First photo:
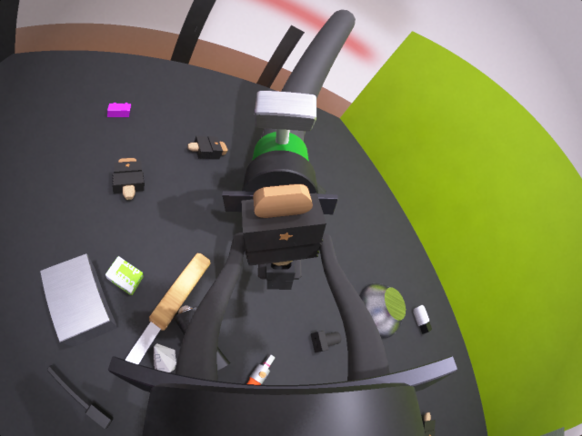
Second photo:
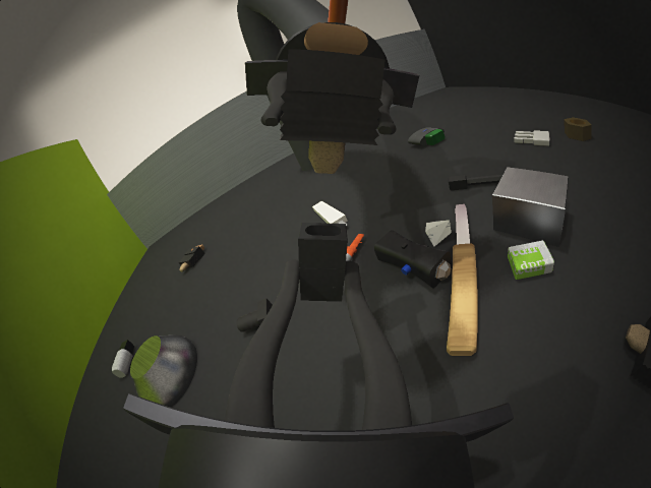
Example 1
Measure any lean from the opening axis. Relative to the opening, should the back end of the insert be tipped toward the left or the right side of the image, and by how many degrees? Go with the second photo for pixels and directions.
Toward the left side, 2 degrees
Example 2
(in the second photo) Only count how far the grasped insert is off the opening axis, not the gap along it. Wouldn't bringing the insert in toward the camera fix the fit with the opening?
Yes
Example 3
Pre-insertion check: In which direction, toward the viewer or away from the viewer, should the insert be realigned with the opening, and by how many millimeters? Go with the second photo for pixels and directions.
Toward the viewer, 9.4 mm
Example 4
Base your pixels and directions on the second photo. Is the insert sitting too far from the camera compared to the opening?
Yes
